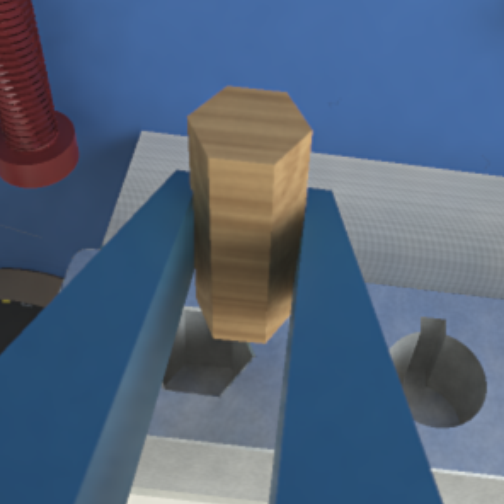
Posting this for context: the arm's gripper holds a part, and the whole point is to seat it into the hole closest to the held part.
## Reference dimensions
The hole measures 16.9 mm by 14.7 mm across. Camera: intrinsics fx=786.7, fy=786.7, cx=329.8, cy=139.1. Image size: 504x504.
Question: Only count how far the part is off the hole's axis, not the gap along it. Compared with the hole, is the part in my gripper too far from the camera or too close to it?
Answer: It's too close to the camera.
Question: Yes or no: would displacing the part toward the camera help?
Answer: No
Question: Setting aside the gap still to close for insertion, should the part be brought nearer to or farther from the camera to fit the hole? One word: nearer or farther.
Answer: farther
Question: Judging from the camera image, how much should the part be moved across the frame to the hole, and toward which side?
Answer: 6.7 mm toward the left
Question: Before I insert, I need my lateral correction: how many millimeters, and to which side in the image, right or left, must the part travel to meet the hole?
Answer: 6.7 mm, left
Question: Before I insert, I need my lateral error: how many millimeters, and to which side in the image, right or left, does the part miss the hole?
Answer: 6.7 mm, right
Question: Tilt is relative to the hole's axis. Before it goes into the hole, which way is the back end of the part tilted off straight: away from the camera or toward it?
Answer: The back end is tilted 2° away from the camera.
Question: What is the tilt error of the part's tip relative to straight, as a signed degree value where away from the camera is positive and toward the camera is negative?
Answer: -2°
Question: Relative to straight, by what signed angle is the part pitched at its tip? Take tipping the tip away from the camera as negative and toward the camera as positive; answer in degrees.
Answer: +2°
